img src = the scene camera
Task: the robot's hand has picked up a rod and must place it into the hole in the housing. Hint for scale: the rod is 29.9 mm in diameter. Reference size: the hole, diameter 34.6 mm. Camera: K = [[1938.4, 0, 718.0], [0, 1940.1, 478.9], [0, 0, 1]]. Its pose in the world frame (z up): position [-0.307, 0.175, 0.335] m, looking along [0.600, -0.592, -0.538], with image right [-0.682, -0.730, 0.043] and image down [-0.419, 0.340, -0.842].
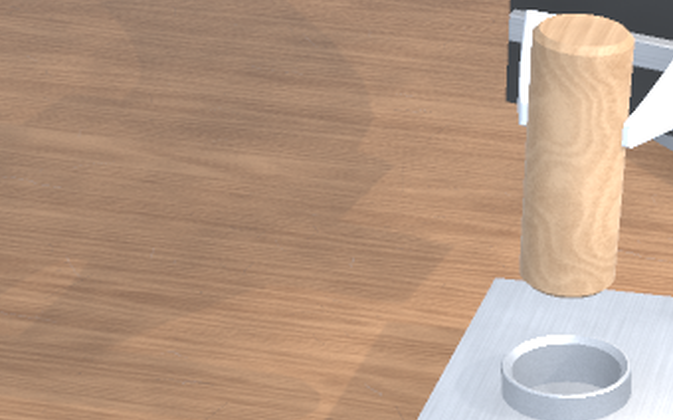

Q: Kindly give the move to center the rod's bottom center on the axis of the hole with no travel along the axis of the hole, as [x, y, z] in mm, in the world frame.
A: [-7.7, 6.4, 0.0]
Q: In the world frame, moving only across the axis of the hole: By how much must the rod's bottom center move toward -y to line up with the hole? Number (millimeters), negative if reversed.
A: -6
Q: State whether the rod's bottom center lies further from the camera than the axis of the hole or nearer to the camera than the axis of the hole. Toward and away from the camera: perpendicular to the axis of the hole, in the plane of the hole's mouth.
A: Further
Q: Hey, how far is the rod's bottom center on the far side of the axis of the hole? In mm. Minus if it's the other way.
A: 10
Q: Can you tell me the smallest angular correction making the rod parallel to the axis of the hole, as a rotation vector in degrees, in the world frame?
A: [-2, 3, 0]
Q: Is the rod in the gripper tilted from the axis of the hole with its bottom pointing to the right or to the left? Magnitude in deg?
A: 3° left
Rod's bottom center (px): (566, 278)
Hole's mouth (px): (566, 364)
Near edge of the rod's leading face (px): (566, 298)
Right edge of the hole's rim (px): (621, 364)
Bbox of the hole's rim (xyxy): [511, 338, 621, 391]
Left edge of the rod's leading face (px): (525, 276)
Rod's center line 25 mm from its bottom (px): (571, 206)
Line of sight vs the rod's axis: 62°
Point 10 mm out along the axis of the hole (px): (566, 336)
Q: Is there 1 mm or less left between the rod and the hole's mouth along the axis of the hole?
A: No
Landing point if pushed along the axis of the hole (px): (566, 348)
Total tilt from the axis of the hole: 4°
